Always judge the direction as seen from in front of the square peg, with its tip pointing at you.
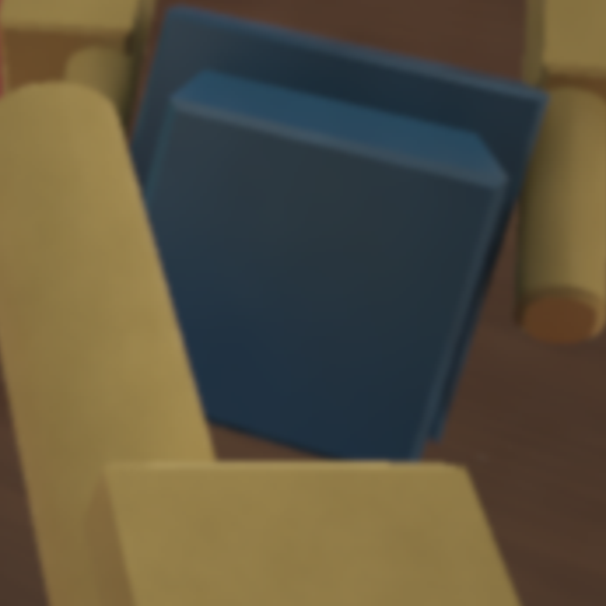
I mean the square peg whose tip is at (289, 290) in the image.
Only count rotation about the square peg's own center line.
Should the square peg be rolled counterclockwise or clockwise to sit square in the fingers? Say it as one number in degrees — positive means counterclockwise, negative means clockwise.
9
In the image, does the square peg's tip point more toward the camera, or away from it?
Toward
